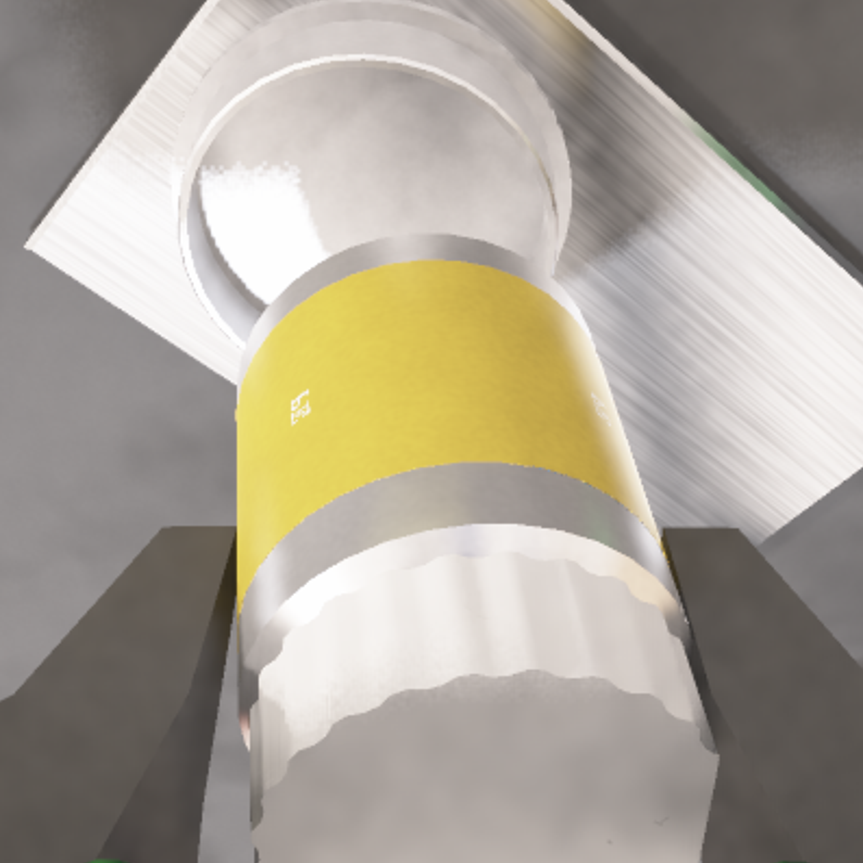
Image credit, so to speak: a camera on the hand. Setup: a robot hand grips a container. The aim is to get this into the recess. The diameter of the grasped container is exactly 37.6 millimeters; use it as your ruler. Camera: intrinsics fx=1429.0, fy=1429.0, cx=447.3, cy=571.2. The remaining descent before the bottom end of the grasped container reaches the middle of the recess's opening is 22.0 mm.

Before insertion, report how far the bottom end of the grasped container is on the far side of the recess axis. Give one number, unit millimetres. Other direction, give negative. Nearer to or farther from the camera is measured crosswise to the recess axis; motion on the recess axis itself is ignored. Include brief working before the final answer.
Leading end at (416, 384), recess at (368, 242)
Gap along the axis ≈ 22.0 mm
Pushed straight in, it lands at (420, 275)
Its miss has a component of 28.7 px to the far side
Scale that way ≈ 7.65 px/mm
Offset = 28.7 / 7.65 = 3.8 mm
Answer: 3.8

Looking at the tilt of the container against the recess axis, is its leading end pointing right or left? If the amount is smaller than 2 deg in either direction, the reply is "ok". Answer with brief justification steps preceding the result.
Leading end at (416, 384)
50 mm back along its center line: (476, 744)
If it were straight, that would be at (404, 748)
The difference has a component of 71.7 px right
At about 12.57 px/mm, that's 71.7 / 12.57 = 5.7 mm
Its tail end leans asin(5.7 / 50) = 7° that way, so its leading end points left
Answer: left

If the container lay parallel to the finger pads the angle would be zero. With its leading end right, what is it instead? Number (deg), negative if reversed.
-7

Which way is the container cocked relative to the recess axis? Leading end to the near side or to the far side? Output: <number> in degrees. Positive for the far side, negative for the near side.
1

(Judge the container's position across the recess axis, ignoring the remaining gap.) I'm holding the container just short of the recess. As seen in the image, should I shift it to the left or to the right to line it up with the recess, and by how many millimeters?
To the left, 6.3 mm

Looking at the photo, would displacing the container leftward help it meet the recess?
Yes
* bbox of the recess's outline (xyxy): [187, 67, 547, 390]
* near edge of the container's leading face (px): (427, 241)
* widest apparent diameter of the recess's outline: 362 px
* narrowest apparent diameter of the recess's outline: 320 px
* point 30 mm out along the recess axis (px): (354, 395)
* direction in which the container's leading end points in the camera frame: [-0.11, -0.67, 0.74]
